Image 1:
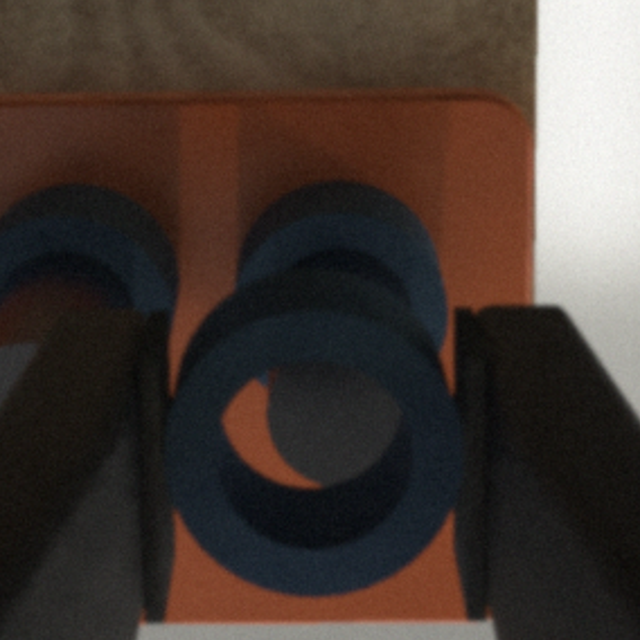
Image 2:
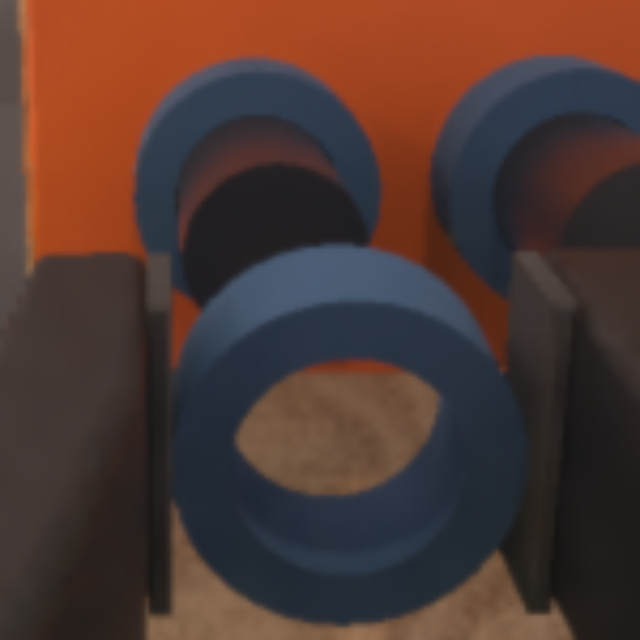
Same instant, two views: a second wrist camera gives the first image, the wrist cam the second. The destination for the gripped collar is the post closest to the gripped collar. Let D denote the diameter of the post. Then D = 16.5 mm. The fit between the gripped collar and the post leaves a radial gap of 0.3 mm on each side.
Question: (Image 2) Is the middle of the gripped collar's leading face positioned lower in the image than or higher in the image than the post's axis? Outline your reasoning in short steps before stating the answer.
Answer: Leading end at (331, 399), post at (275, 256)
Gap along the axis ≈ 15.5 mm
Pushed straight on, it lands at (314, 347)
Its miss has a component of 91.1 px down in the image
Scale that way ≈ 11.0 px/mm
Offset = 91.1 / 11.0 = 8.3 mm
So: lower

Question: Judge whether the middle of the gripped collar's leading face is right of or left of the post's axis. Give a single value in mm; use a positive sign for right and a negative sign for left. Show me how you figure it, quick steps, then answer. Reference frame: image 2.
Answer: Leading end at (331, 399), post at (275, 256)
Gap along the axis ≈ 15.5 mm
Pushed straight on, it lands at (314, 347)
Its miss has a component of 41.6 px right
Scale that way ≈ 11.31 px/mm
Offset = 41.6 / 11.31 = 3.7 mm
So: 3.7

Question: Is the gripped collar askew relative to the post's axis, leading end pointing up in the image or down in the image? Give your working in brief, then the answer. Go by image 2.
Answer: Leading end at (331, 399)
10 mm back along its center line: (343, 447)
If it were straight, that would be at (345, 438)
The difference has a component of 8.9 px down in the image
At about 12.66 px/mm, that's 8.9 / 12.66 = 0.7 mm
Its rear end leans asin(0.7 / 10) = 4° that way, so its leading end points up in the image
So: up

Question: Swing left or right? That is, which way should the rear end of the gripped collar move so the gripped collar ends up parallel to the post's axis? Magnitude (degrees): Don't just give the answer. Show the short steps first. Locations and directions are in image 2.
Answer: Leading end at (331, 399)
10 mm back along its center line: (343, 447)
If it were straight, that would be at (345, 438)
The difference has a component of 1.7 px left
At about 13.38 px/mm, that's 1.7 / 13.38 = 0.1 mm
Its rear end leans asin(0.1 / 10) = 1° that way, so its leading end points right
So: right, 1°

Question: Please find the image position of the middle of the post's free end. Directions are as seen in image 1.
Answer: (346, 415)

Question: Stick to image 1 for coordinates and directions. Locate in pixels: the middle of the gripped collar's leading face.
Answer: (310, 400)

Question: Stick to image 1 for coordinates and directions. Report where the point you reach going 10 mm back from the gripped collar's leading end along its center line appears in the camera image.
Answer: (312, 438)

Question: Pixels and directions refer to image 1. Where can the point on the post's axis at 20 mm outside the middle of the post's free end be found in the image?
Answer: (351, 504)

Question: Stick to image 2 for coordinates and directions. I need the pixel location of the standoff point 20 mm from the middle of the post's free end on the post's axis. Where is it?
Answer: (293, 313)

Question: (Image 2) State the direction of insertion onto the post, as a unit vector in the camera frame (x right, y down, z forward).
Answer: [0.02, -0.31, 0.95]

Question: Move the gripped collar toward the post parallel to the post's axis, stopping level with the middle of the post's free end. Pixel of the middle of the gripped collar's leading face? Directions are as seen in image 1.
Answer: (310, 339)
